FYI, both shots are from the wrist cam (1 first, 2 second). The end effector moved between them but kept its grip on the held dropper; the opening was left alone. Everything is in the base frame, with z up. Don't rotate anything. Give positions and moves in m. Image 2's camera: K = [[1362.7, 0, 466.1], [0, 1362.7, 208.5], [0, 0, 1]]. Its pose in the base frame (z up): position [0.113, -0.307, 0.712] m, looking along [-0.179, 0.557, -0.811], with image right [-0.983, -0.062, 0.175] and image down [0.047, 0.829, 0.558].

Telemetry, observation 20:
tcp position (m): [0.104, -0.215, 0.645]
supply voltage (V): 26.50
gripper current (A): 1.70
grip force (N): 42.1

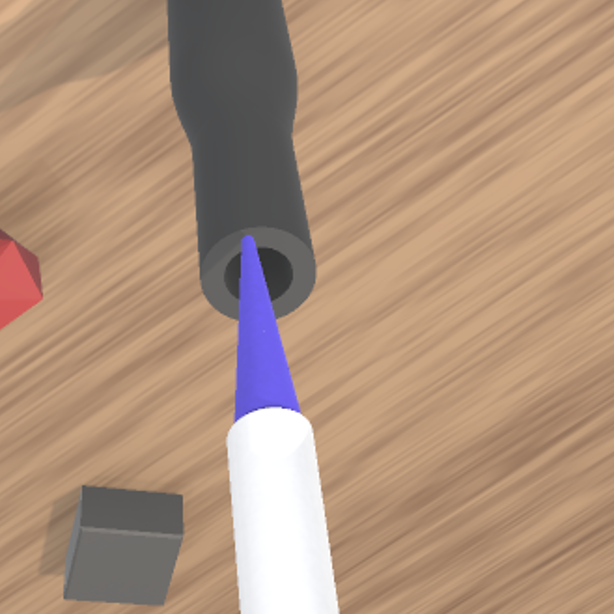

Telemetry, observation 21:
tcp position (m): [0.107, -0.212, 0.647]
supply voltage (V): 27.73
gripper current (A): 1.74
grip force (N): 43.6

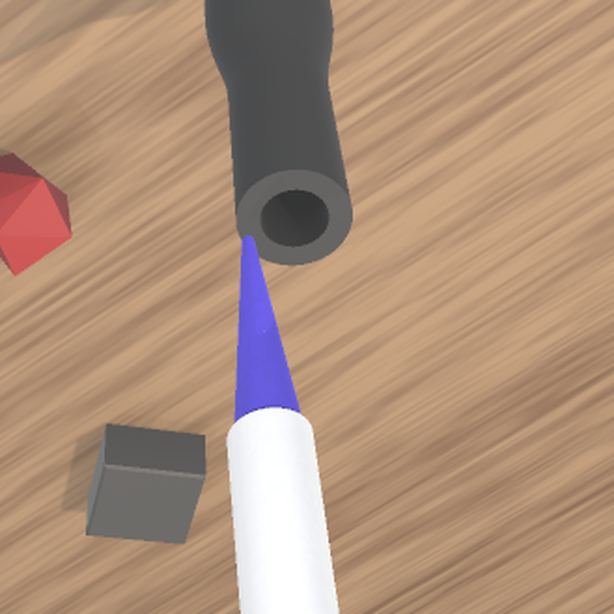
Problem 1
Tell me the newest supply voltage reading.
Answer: 27.73 V
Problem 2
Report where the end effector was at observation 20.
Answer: [0.104, -0.215, 0.645]
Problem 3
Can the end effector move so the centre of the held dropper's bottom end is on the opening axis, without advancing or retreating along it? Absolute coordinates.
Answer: [0.101, -0.212, 0.647]
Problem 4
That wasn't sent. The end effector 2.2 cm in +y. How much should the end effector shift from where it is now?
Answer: [0.000, 0.022, 0.000]
